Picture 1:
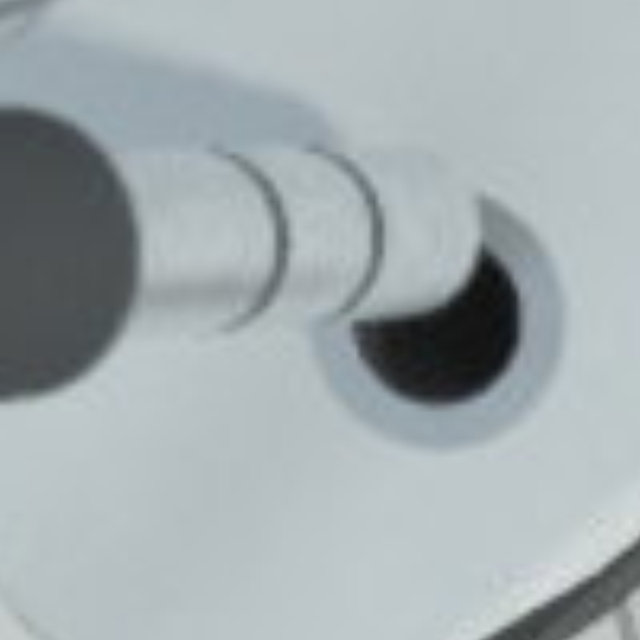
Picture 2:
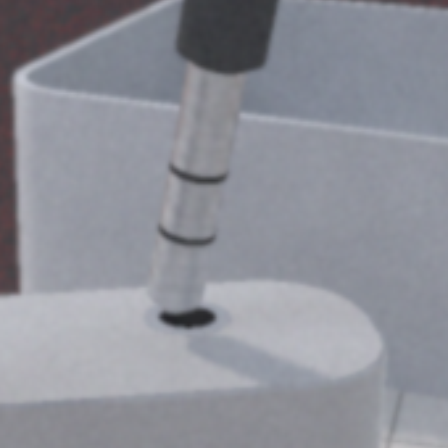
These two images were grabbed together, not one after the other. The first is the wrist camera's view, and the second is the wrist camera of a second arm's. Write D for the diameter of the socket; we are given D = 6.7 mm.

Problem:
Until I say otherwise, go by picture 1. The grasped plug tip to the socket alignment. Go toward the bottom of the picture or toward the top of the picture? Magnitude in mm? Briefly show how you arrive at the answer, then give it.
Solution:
Tip at (413, 229), socket at (437, 318)
Gap along the axis ≈ 3.2 mm
Pushed straight in, it lands at (433, 224)
Its miss has a component of 94.0 px toward the top of the picture
Scale that way ≈ 26.19 px/mm
Offset = 94.0 / 26.19 = 3.6 mm
Final answer: 3.6 mm down
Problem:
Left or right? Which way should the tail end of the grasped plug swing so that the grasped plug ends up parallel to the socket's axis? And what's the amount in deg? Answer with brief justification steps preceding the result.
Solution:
Tip at (413, 229)
20 mm back along its center line: (159, 244)
If it were straight, that would be at (267, 267)
The difference has a component of 111.8 px left
At about 28.51 px/mm, that's 111.8 / 28.51 = 3.9 mm
Its tail end leans asin(3.9 / 20) = 11° that way, so its tip points right
Final answer: 11° right
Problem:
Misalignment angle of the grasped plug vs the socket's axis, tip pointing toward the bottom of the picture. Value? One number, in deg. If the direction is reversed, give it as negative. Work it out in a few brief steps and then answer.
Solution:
Tip at (413, 229)
20 mm back along its center line: (159, 244)
If it were straight, that would be at (267, 267)
The difference has a component of 20.3 px toward the top of the picture
At about 29.45 px/mm, that's 20.3 / 29.45 = 0.7 mm
Its tail end leans asin(0.7 / 20) = 2° that way, so its tip points toward the bottom of the picture
Final answer: 2
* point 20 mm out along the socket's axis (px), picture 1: (296, 364)
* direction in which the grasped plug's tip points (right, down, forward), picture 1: [0.36, 0.01, 0.93]
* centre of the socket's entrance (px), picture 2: (187, 317)
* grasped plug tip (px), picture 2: (173, 302)
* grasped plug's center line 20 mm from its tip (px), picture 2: (203, 141)
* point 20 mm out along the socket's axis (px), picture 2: (189, 150)
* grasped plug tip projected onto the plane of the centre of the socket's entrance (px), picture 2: (173, 328)
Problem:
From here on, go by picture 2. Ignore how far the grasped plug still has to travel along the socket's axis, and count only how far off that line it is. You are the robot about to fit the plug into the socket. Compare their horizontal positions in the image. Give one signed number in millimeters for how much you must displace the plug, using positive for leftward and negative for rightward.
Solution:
-1.6 mm
